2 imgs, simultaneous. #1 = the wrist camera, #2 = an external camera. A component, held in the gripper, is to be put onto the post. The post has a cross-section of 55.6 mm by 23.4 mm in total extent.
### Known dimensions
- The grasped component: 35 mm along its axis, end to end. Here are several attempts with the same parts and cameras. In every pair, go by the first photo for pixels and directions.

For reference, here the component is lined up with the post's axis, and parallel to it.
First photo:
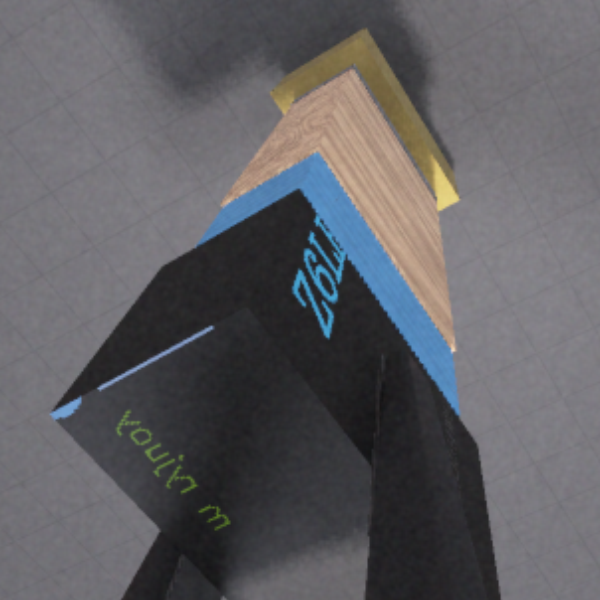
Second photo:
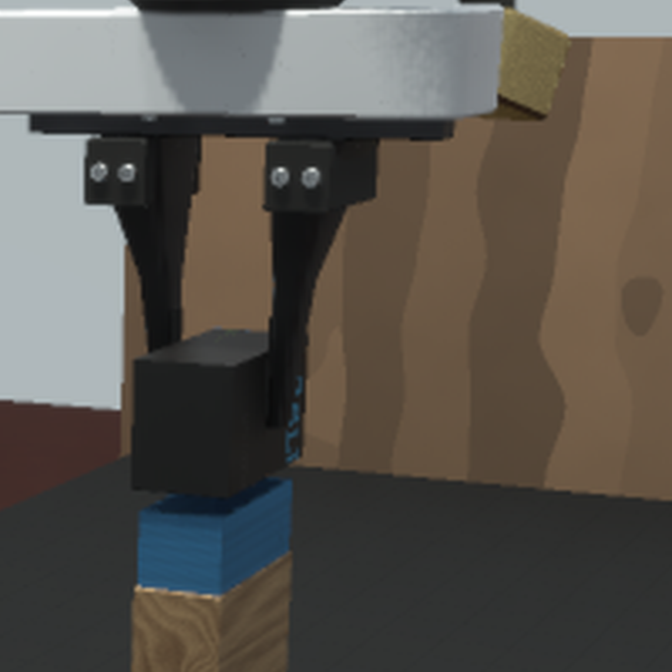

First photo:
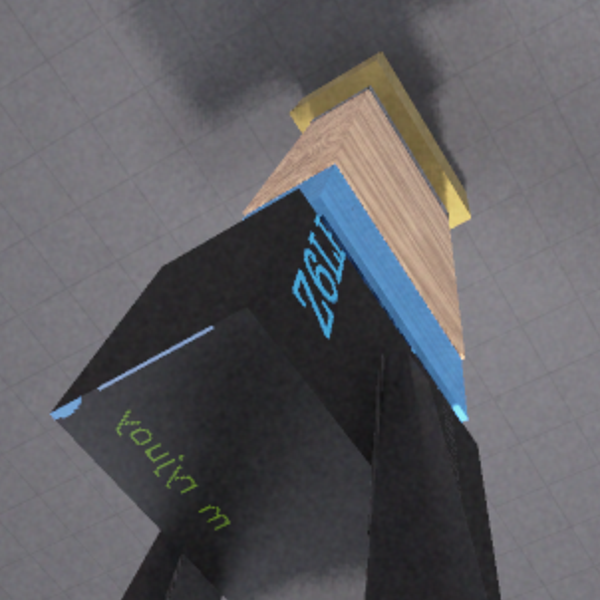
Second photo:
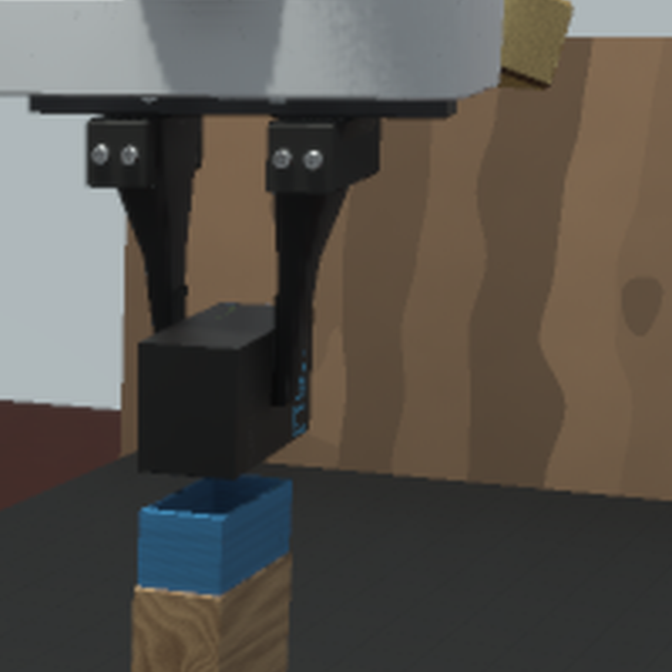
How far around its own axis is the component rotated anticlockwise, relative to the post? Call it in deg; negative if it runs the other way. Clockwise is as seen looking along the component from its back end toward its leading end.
0

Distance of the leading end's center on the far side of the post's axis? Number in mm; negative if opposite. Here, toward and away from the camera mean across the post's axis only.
-3.1

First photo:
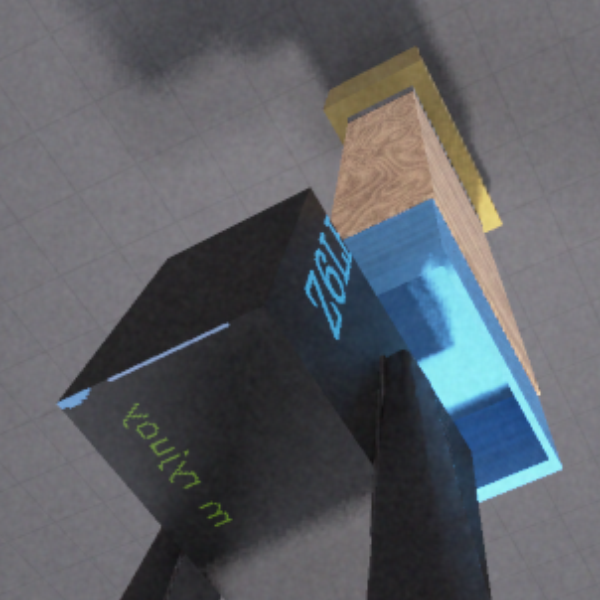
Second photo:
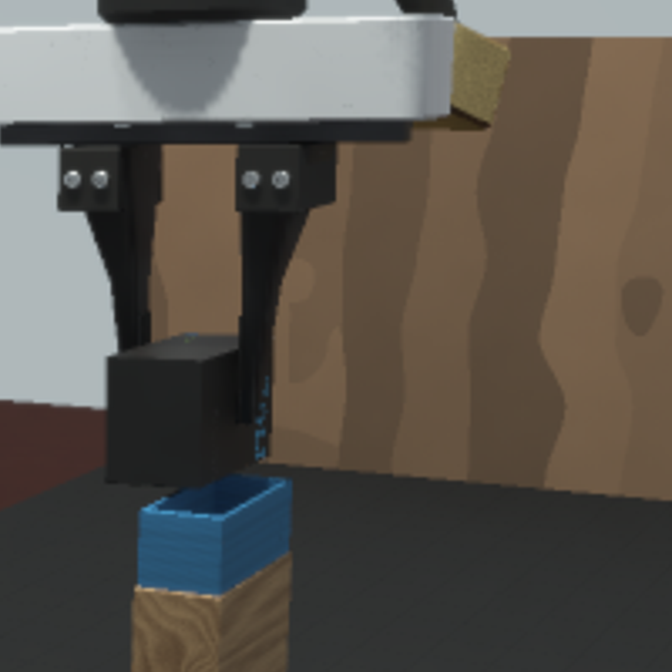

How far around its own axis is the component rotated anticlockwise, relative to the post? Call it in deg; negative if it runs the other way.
1

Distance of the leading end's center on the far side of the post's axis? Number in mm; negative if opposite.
-9.6

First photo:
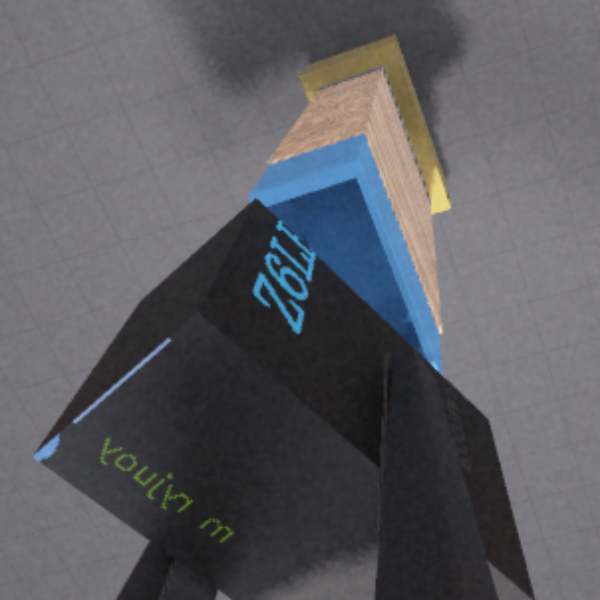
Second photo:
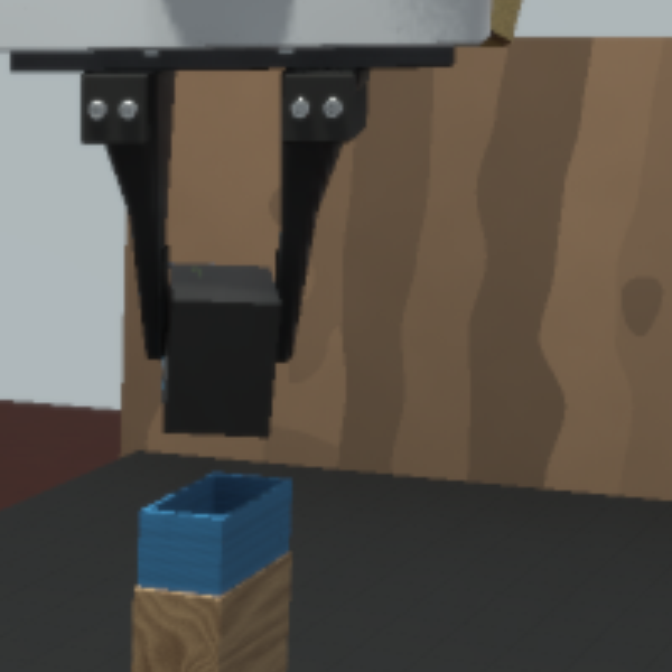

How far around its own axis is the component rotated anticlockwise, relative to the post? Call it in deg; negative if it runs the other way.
23

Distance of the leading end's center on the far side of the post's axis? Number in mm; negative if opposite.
0.7
